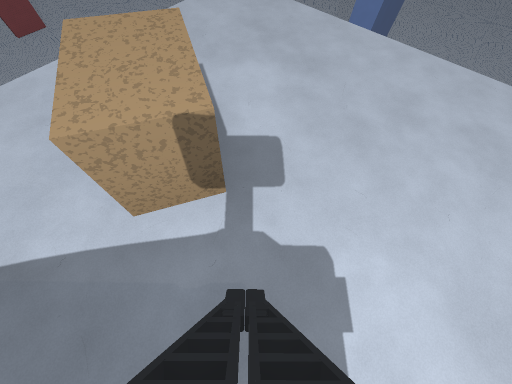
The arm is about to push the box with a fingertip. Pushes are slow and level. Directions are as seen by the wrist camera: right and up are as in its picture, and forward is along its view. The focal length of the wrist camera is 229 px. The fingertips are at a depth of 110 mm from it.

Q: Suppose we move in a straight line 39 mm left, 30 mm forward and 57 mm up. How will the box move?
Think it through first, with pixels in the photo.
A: The push goes from [245, 296] to [182, 180].
In the photo, it goes mostly up.
The center of mass is at [155, 117]. Projected to the push's height, it's at [168, 147].
The push's line passes through the center of mass.
Pushing up, through the center of mass, slides it with almost no turn.
Answer: It slides along with almost no turn.
